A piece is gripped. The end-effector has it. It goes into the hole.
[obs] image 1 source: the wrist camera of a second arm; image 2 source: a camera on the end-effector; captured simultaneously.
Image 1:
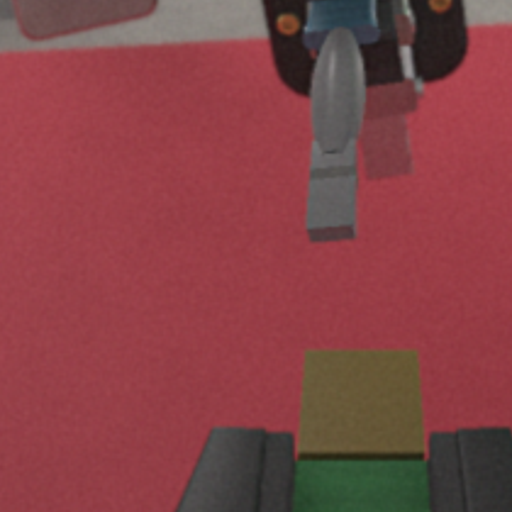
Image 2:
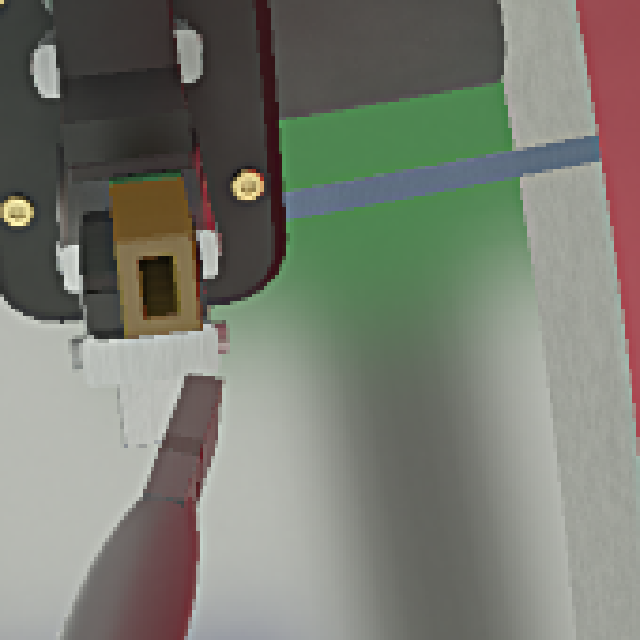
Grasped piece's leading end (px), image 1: (331, 234)
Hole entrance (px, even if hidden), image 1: (361, 376)
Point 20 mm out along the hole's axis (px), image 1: (361, 272)
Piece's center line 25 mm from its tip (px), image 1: (336, 115)
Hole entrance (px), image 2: (159, 287)
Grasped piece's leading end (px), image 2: (202, 406)
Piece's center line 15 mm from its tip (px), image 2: (167, 509)
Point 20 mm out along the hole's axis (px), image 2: (172, 380)
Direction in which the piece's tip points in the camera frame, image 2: [0.26, -0.35, 0.90]
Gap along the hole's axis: 32 mm
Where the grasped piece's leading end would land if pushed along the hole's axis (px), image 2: (176, 250)
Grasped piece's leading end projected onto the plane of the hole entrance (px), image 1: (323, 390)

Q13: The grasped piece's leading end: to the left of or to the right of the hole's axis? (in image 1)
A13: Left

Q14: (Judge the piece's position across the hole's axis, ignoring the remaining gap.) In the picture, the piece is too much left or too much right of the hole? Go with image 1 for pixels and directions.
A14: Too much left

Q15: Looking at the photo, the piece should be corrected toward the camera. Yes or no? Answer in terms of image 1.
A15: Yes

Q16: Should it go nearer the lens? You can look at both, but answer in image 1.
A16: Yes

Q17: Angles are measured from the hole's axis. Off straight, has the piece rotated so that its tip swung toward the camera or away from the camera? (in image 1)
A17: Away from the camera
